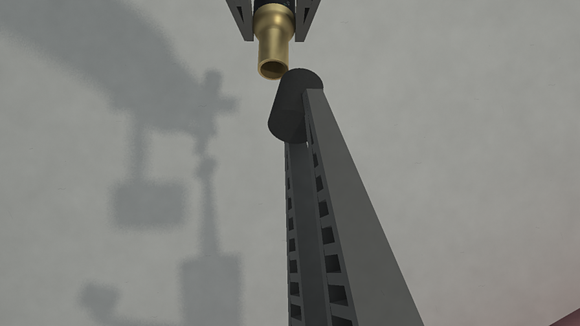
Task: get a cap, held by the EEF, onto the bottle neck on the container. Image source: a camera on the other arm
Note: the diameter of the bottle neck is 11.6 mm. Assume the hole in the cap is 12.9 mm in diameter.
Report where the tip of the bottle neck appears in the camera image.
[273, 70]
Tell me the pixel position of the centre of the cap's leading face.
[301, 86]
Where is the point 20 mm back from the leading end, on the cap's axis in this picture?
[292, 124]
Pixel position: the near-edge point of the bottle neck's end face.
[272, 58]
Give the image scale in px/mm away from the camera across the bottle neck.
1.9
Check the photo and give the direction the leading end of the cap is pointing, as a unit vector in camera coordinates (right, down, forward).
[0.18, -0.79, 0.58]
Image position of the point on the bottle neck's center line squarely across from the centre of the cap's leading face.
[272, 80]
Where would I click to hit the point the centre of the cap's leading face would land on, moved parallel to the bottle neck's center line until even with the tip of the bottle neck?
[301, 76]
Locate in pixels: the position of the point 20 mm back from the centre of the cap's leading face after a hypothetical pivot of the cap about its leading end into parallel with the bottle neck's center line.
[302, 131]
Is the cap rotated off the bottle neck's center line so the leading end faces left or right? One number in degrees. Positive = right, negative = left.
11
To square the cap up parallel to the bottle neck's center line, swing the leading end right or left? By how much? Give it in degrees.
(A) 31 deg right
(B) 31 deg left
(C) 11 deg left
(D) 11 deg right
C
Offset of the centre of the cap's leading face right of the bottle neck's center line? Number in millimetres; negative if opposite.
11
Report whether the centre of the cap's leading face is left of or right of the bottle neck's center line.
Right
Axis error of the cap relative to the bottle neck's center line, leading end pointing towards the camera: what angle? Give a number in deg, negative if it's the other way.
-11
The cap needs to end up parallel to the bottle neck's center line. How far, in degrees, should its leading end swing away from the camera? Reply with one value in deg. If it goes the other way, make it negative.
-11
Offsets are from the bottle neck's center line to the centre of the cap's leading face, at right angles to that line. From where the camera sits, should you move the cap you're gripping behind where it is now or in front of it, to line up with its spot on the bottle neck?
In front
